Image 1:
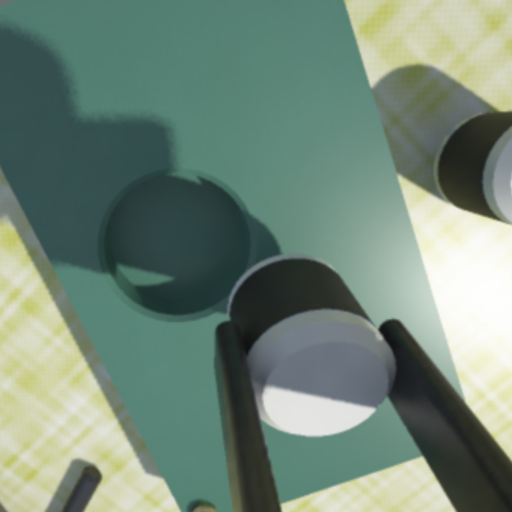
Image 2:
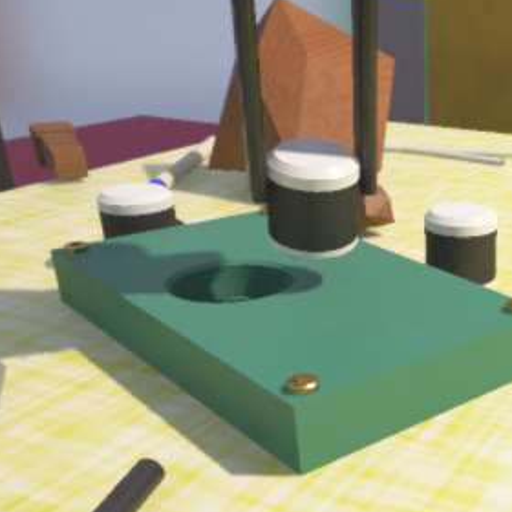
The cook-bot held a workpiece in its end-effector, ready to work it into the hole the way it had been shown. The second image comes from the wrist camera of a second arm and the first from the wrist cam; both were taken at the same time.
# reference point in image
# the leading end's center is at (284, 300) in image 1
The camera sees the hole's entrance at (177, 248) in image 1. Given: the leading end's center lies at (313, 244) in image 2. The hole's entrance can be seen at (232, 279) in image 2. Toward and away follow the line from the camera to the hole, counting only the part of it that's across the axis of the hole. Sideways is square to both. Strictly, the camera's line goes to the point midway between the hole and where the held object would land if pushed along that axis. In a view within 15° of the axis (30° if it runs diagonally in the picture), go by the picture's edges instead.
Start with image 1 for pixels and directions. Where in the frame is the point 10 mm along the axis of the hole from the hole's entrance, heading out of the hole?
(177, 262)

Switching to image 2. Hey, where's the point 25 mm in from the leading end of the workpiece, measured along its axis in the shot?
(313, 153)

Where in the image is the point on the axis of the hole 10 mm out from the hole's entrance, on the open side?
(227, 243)

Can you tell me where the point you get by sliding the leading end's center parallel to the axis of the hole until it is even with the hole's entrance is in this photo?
(316, 280)

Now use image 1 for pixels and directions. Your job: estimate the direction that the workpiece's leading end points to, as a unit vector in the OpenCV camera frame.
[-0.02, -0.46, 0.89]

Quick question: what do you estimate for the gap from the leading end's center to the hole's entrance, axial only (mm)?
10 mm

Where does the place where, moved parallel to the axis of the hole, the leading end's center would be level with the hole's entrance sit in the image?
(273, 282)

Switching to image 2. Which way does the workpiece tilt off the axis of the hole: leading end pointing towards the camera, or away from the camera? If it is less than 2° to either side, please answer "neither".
away

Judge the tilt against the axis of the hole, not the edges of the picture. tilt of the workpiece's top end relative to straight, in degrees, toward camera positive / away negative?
+11°
